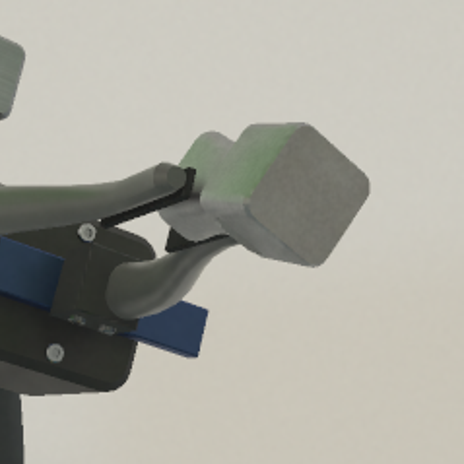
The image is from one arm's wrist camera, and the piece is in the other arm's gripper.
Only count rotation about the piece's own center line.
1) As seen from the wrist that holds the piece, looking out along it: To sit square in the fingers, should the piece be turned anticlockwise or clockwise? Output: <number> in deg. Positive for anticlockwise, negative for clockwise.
-17
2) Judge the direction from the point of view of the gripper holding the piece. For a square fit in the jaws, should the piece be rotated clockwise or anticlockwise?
Clockwise
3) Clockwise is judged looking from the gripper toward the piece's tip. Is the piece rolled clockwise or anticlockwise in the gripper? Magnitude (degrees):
Anticlockwise, 17°
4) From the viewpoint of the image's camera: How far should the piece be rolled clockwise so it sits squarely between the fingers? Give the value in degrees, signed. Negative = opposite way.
-17
